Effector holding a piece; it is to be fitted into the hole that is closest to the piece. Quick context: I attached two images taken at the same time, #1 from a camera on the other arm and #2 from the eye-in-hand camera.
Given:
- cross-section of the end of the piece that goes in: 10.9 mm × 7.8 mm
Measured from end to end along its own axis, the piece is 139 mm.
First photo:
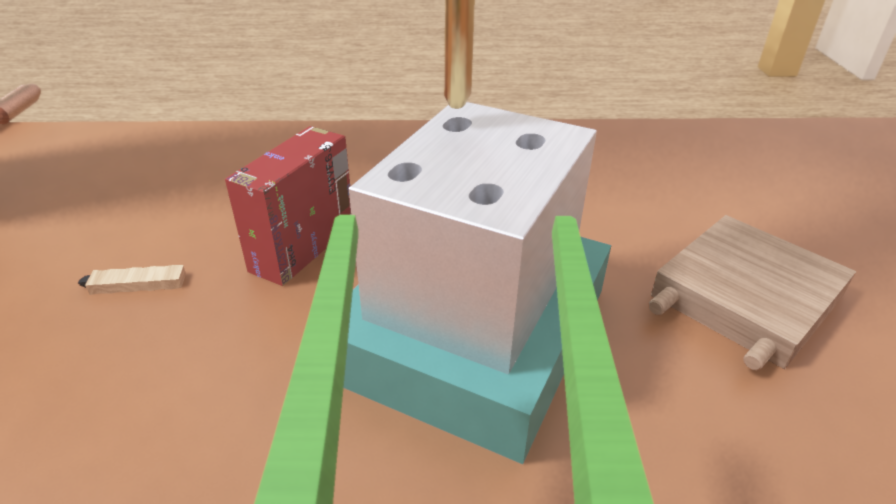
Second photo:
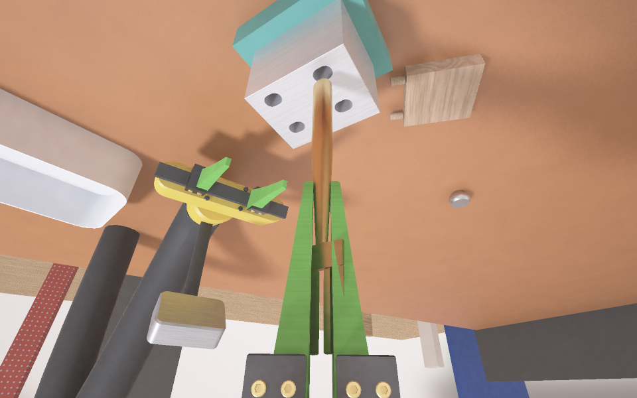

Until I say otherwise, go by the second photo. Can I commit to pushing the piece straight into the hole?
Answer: Yes. It's lined up and straight, so push it straight in.
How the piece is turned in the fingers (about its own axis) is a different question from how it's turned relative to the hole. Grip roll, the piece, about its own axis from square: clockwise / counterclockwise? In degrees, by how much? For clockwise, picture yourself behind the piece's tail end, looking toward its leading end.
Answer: counterclockwise, 30°
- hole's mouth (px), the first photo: (457, 124)
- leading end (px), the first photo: (457, 104)
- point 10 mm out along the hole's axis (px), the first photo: (457, 96)
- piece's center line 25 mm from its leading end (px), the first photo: (459, 29)
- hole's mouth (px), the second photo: (322, 74)
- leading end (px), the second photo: (322, 81)
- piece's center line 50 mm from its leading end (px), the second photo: (322, 146)
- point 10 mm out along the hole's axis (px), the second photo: (322, 84)
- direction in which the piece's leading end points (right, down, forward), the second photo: [0.01, -0.84, 0.55]
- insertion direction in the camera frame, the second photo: [0.01, -0.84, 0.55]
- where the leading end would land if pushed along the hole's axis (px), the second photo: (322, 74)
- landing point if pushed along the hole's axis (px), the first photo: (457, 124)
